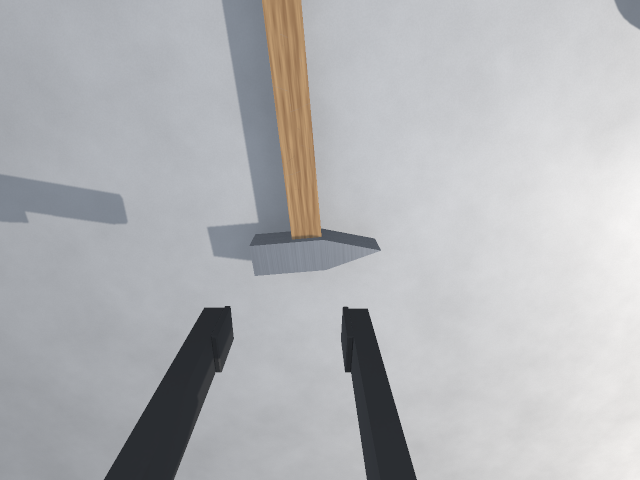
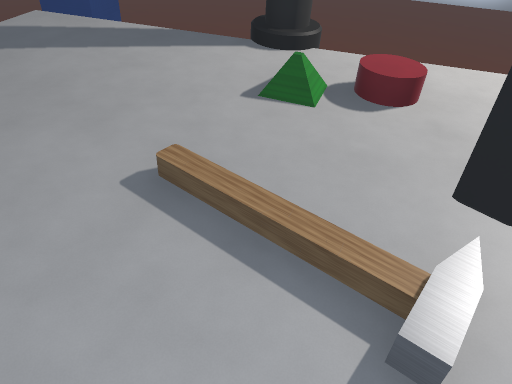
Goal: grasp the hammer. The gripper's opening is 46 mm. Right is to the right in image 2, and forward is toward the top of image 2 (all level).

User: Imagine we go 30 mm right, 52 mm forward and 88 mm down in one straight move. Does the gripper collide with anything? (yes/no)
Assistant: yes
